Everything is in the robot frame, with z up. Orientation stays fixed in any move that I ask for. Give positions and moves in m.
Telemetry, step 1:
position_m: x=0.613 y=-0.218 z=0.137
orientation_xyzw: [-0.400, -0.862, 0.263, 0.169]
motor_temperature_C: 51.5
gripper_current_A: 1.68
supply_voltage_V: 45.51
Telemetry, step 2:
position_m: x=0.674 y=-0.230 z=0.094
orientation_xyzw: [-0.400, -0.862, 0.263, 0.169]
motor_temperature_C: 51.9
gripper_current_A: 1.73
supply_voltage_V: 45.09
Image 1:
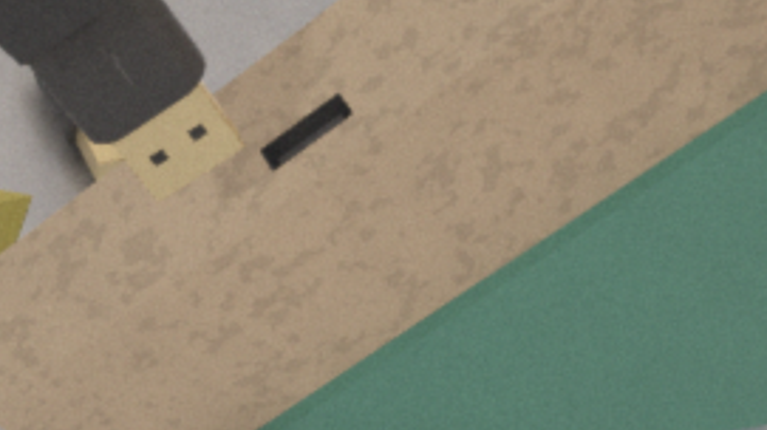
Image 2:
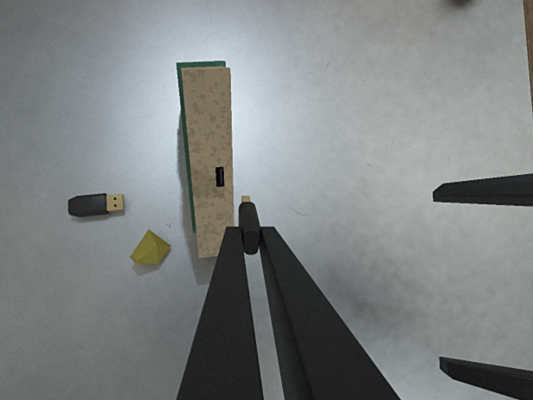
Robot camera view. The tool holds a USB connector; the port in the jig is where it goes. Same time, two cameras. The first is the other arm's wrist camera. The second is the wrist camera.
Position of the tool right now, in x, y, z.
x=0.674 y=-0.230 z=0.094
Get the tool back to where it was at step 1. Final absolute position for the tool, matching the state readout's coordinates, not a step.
x=0.613 y=-0.218 z=0.137
